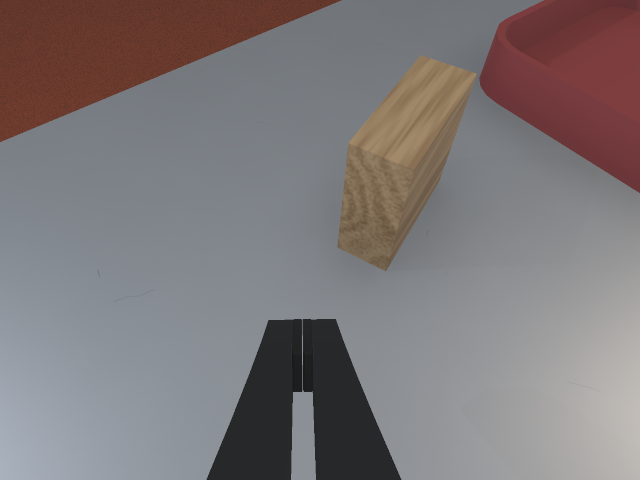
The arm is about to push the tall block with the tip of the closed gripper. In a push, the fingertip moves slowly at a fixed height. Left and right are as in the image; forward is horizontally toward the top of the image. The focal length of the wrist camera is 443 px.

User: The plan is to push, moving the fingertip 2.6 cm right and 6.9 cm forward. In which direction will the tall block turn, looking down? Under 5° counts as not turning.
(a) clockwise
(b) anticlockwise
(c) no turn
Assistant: c

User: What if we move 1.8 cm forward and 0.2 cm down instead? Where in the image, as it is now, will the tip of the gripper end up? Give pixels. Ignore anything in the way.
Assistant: (303, 284)

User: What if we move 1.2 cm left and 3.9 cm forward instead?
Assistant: (268, 224)

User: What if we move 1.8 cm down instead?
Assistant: (302, 360)

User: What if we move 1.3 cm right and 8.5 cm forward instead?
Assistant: (341, 133)
